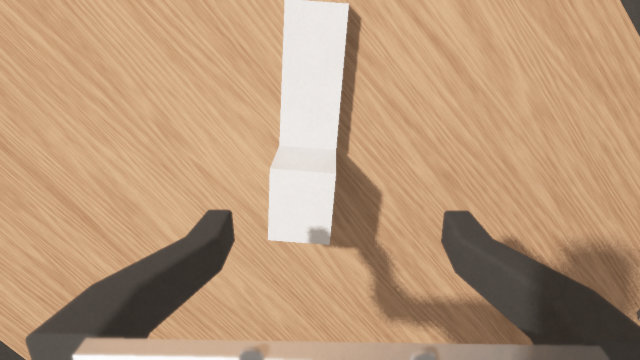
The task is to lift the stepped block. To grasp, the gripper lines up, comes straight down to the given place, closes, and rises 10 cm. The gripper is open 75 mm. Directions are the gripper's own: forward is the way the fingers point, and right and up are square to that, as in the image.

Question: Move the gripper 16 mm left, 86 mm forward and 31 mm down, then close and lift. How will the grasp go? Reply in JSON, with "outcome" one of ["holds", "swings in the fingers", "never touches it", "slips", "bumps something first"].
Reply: {"outcome": "holds"}

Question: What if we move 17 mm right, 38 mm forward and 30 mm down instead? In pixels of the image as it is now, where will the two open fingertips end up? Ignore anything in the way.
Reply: (292, 244) and (454, 245)

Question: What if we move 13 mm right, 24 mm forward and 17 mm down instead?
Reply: (279, 236) and (457, 237)
